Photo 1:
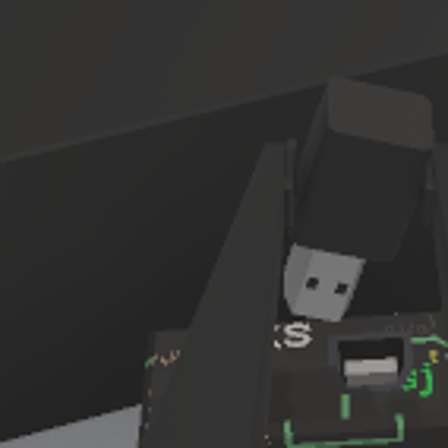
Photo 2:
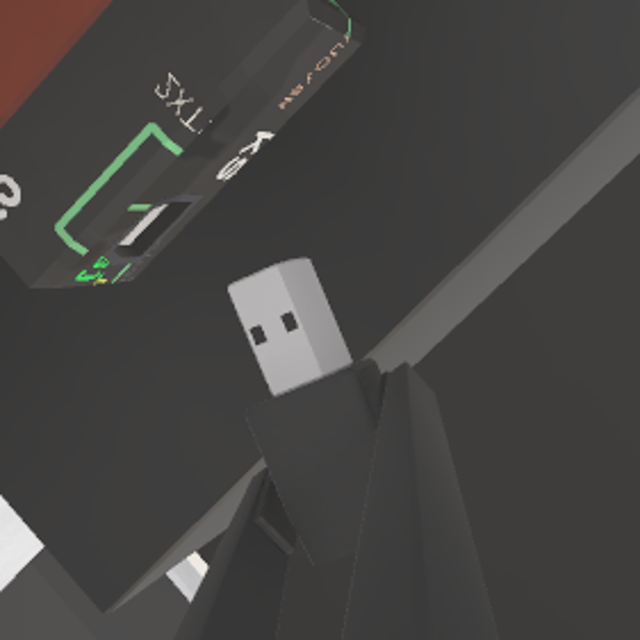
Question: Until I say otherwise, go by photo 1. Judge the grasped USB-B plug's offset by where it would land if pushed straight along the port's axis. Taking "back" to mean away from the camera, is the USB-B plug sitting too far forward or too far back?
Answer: too far back
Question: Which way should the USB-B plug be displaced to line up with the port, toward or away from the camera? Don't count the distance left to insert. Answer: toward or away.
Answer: toward
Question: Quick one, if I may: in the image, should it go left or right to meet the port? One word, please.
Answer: right
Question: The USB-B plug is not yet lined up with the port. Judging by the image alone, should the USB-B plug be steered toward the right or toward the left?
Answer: Toward the right
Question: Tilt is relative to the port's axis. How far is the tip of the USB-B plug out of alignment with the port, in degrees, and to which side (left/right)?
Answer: 20 degrees, left
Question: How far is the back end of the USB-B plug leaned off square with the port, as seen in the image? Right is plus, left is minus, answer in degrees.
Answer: 20°
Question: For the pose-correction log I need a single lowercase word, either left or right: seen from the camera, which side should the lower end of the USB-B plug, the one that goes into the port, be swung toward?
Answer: right
